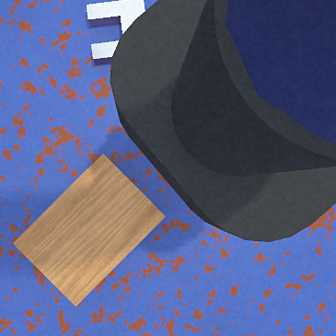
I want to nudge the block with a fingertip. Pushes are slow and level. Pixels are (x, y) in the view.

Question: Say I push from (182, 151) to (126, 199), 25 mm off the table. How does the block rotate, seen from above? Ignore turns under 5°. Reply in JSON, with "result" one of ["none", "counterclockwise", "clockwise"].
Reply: {"result": "none"}
